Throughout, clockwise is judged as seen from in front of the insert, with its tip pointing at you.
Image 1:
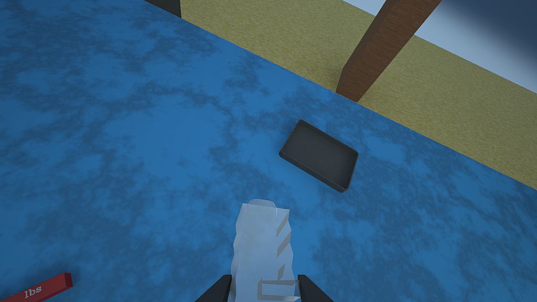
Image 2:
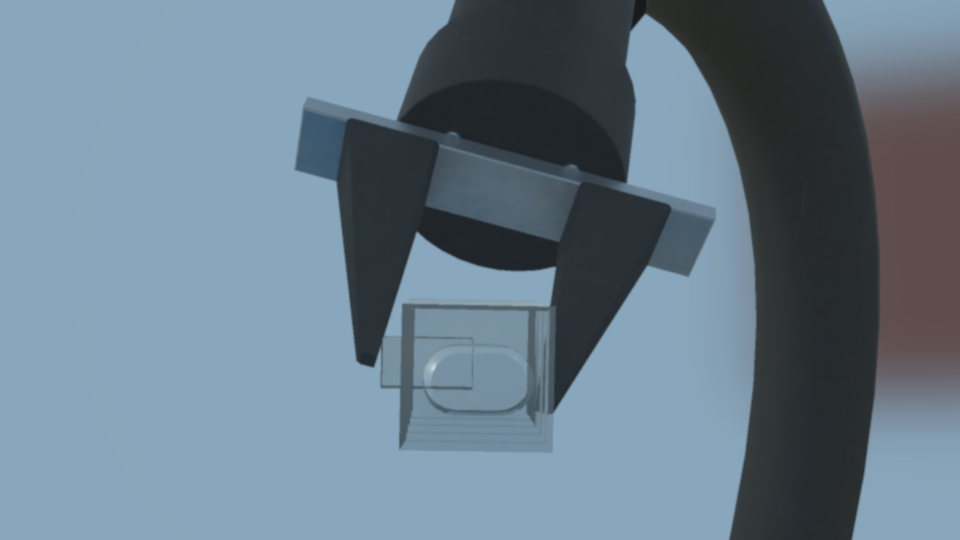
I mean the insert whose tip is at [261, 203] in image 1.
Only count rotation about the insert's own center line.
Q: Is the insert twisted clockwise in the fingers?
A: no
